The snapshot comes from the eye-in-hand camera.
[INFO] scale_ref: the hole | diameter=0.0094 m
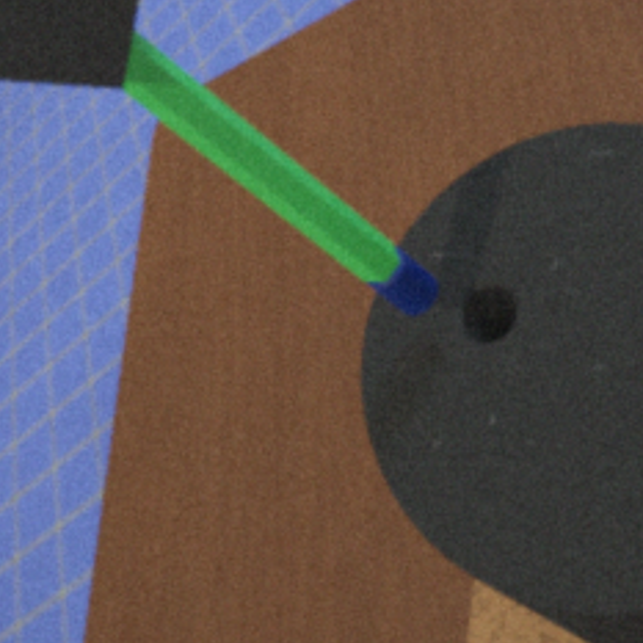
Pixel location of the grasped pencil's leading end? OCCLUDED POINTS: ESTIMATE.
x=420, y=296

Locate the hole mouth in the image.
x=486, y=312

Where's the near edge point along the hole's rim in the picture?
x=507, y=327

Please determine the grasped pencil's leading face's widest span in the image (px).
34 px

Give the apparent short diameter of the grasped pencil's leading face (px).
28 px

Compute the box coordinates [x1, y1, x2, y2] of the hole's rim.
[459, 284, 513, 340]

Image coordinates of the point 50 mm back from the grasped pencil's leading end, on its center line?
x=214, y=129

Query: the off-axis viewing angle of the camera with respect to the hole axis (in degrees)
40°

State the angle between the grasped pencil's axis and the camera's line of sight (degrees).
42°

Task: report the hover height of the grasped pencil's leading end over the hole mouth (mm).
7.2 mm

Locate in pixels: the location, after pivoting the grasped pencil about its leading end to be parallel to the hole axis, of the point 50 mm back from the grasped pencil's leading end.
x=202, y=139

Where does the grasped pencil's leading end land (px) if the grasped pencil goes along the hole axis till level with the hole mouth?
x=448, y=316

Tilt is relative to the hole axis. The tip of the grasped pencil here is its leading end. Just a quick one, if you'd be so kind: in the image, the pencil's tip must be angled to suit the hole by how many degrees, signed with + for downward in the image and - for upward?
-2°

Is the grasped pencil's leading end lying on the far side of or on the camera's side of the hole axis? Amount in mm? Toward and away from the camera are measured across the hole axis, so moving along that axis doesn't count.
far side, 5.4 mm

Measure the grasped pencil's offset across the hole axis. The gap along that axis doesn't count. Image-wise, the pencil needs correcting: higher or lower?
Higher

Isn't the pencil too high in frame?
No
